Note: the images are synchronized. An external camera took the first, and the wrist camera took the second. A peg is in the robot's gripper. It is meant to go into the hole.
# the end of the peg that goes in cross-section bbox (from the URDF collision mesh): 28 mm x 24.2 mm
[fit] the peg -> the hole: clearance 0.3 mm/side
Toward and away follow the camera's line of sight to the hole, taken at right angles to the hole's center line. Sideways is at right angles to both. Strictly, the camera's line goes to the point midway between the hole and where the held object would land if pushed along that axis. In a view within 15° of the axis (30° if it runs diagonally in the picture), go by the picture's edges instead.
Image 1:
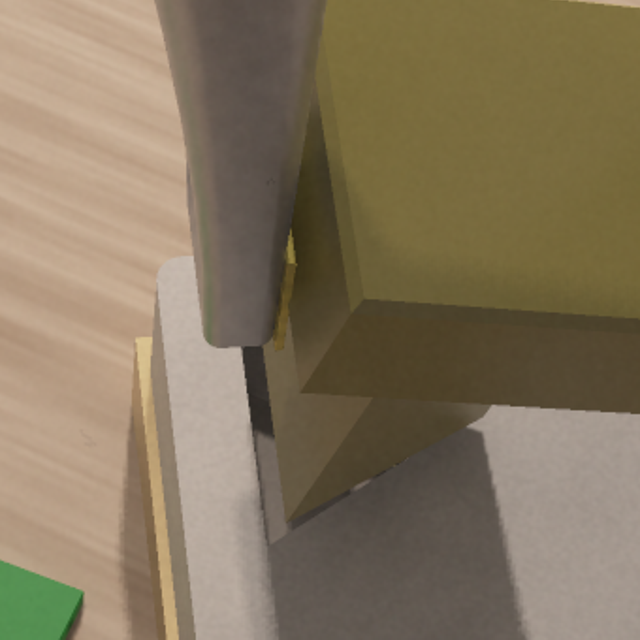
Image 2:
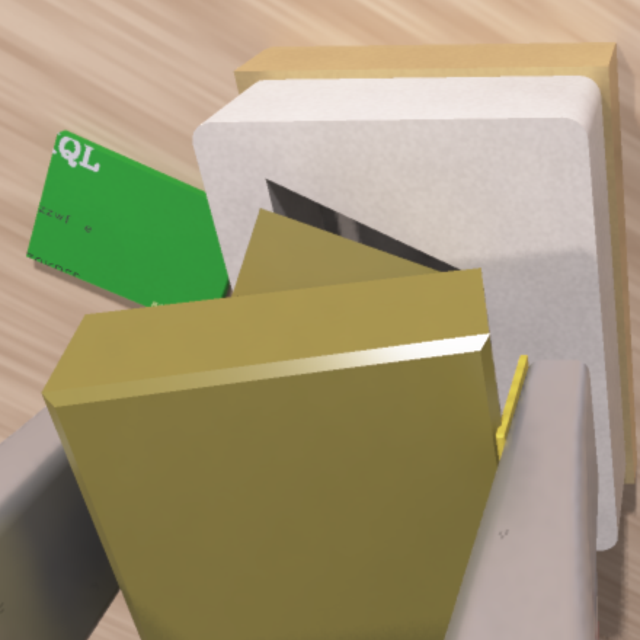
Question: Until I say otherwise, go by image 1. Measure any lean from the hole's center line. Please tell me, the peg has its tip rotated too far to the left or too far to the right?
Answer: Too far to the left.

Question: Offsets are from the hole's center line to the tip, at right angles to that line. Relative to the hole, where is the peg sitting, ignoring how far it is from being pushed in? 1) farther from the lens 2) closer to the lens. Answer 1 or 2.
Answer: 2

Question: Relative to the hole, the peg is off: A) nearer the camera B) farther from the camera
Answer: A

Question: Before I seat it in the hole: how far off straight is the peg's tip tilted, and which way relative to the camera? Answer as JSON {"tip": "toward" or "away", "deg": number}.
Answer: {"tip": "toward", "deg": 3.3}

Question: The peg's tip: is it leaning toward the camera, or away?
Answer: toward

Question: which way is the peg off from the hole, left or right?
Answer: right

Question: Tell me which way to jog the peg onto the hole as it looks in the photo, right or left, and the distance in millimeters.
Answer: Left, 1 millimeter

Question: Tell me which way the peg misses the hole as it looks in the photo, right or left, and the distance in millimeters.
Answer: Right, 1 millimeter
